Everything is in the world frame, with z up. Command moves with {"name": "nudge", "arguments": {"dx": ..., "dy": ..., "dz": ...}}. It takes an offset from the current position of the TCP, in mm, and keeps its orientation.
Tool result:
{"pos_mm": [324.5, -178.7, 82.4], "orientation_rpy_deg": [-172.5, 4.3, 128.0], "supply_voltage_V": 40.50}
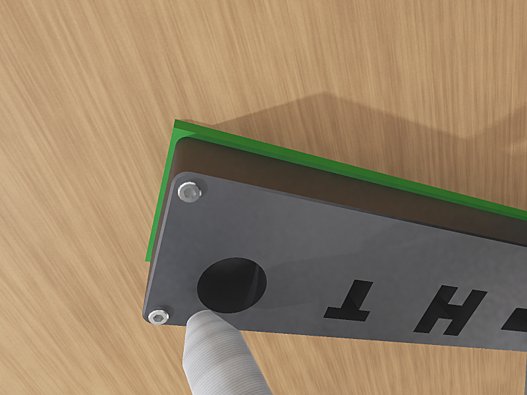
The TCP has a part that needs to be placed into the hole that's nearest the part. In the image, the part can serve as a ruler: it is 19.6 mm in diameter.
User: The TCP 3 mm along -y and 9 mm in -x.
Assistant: {"name": "nudge", "arguments": {"dx": -9.0, "dy": -3.0, "dz": 0.0}}
